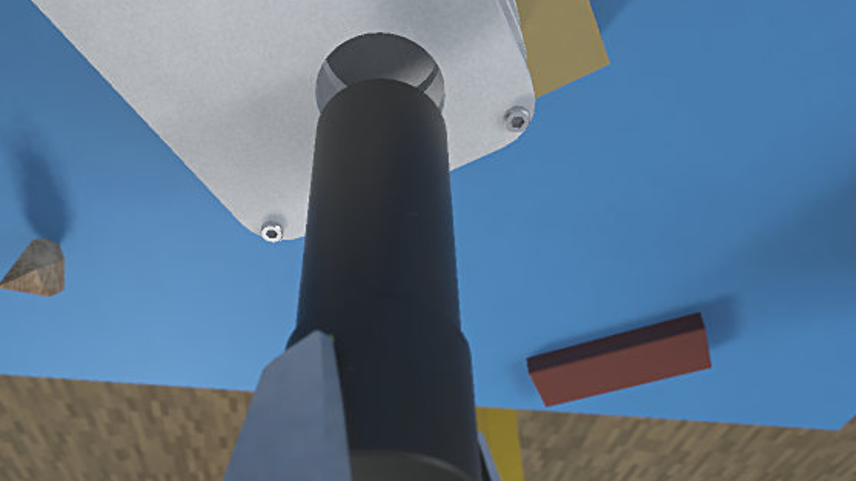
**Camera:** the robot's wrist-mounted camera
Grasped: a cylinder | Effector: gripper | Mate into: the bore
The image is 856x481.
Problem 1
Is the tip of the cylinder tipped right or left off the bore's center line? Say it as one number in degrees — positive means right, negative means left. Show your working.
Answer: Tip at (381, 133)
50 mm back along its center line: (378, 323)
If it were straight, that would be at (377, 322)
The difference has a component of 1.2 px right
At about 6.35 px/mm, that's 1.2 / 6.35 = 0.2 mm
Its tail end leans asin(0.2 / 50) = 0° that way
=> 0

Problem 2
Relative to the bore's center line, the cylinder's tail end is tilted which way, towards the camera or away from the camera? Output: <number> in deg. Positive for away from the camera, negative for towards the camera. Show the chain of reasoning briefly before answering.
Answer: If it were straight, the cylinder would be seen about 34° from end-on
It's seen about 35° from end-on
Its tail end leans 35 - 34 = 1° away from the camera, so its tip points towards the camera
=> 1

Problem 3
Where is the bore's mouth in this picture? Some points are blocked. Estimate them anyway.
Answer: (380, 96)

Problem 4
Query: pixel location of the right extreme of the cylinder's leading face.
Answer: (436, 134)

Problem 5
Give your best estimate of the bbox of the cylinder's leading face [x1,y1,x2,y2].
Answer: [327, 82, 436, 177]

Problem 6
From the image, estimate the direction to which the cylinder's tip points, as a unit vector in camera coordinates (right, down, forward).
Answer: [0.00, -0.80, 0.59]

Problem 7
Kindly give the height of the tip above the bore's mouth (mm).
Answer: 11.5 mm

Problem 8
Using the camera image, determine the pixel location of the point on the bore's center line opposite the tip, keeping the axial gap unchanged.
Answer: (379, 129)
